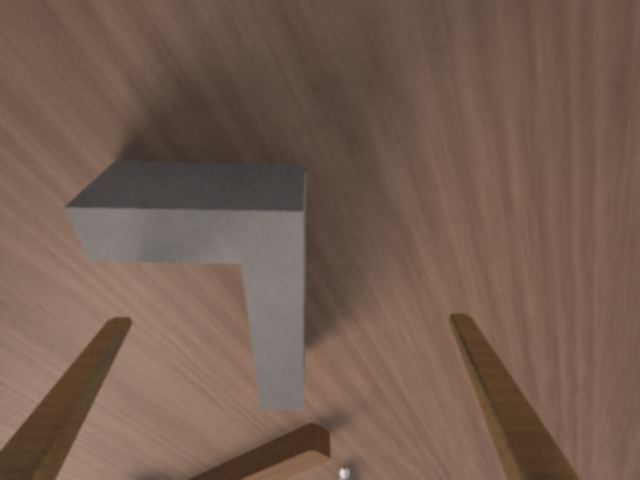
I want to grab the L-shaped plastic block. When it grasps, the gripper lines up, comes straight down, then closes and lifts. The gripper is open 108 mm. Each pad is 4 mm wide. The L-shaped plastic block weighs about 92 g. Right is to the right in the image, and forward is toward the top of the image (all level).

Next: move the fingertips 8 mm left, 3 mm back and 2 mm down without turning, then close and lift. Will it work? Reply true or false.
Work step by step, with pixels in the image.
Open fingertips: [112, 320] and [422, 317]
Their height above the table: 36 mm
Way in: clear.
Between the pads: nothing. They close 4 mm short of it.
Answer: false
